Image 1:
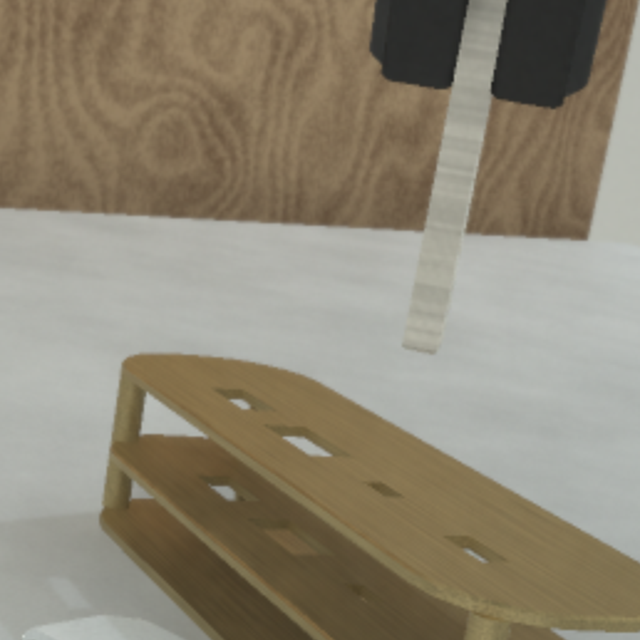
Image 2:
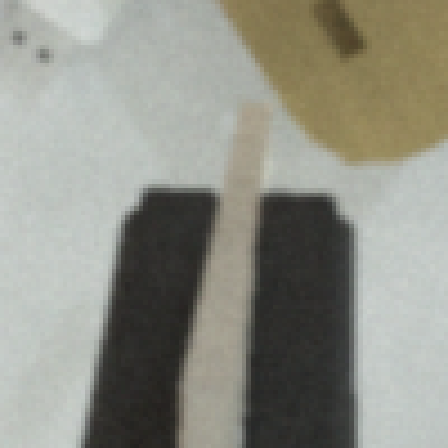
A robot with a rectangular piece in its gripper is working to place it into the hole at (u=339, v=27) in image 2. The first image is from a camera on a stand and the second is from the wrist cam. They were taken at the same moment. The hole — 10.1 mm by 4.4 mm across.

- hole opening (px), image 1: (475, 548)
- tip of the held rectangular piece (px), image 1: (422, 347)
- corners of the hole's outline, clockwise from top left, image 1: (441, 535), (470, 536), (511, 562), (481, 561)
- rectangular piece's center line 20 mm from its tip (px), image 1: (455, 176)
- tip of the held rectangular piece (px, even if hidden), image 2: (255, 136)
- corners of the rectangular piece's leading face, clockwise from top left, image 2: (245, 104), (268, 105), (266, 169), (243, 168)
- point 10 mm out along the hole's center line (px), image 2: (339, 47)
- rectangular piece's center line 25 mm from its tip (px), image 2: (243, 213)
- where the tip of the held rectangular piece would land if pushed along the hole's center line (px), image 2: (265, 76)
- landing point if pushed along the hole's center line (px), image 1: (383, 547)

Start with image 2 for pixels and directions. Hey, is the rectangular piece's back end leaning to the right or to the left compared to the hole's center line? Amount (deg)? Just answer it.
0°

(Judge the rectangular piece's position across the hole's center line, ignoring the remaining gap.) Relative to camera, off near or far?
Far

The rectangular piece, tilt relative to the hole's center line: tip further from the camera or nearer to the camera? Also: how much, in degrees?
1° further

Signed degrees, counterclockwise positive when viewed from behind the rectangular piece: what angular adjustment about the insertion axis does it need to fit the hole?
+33

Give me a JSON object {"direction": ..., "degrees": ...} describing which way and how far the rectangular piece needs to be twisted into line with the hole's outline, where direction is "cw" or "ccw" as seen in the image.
{"direction": "ccw", "degrees": 33}

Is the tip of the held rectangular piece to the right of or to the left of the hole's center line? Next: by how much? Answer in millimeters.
10.6 mm left

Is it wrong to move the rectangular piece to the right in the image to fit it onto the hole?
No
